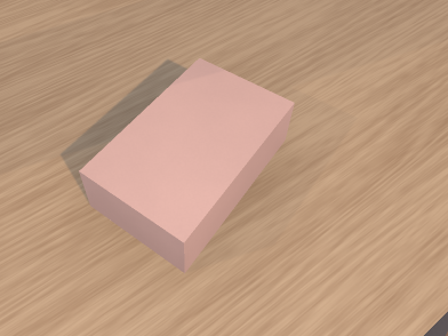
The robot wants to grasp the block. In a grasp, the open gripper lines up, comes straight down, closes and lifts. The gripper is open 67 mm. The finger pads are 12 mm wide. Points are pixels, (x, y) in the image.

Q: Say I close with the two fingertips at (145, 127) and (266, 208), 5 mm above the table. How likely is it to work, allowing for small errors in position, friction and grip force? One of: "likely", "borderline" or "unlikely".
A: likely
